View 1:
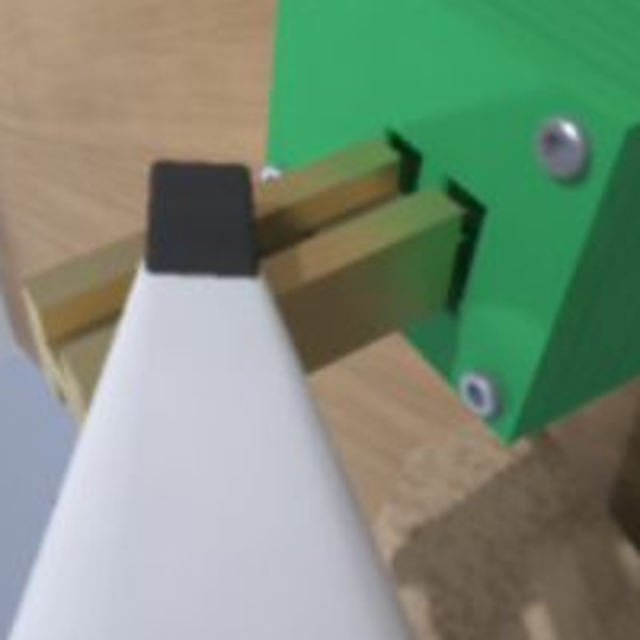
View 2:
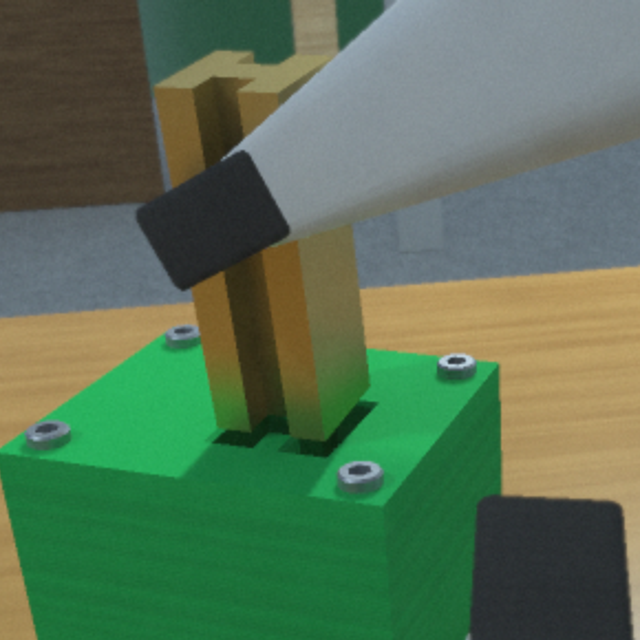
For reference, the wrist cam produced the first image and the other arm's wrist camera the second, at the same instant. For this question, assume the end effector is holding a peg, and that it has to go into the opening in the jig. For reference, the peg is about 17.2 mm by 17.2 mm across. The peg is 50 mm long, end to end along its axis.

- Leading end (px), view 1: (410, 220)
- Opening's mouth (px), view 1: (420, 222)
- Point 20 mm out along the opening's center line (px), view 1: (294, 272)
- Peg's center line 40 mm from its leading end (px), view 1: (136, 344)
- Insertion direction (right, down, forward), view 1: [0.88, -0.30, 0.37]
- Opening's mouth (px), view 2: (293, 421)
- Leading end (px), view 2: (295, 406)
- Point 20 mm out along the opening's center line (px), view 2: (280, 294)
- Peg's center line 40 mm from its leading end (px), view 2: (256, 144)
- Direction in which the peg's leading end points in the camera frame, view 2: [0.03, 0.83, 0.56]
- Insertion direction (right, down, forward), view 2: [0.01, 0.87, 0.50]
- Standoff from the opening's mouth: 2 mm
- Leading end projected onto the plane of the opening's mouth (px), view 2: (296, 418)
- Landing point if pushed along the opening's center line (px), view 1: (422, 216)

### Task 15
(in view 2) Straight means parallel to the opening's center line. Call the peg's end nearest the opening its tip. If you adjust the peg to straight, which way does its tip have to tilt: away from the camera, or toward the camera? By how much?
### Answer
Toward the camera, 4 degrees

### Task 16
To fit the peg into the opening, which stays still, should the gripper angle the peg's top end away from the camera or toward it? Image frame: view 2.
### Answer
Angle the top end 4 degrees away from the camera.

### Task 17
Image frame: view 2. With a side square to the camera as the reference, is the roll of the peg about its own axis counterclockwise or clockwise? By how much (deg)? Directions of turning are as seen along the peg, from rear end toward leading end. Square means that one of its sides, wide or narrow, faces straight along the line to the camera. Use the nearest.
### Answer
Clockwise, 29 degrees

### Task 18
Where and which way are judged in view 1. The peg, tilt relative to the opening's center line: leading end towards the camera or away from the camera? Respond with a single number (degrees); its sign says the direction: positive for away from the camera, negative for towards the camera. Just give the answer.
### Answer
-4

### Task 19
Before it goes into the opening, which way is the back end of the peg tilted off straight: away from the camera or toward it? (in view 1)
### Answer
The back end is tilted 4° away from the camera.
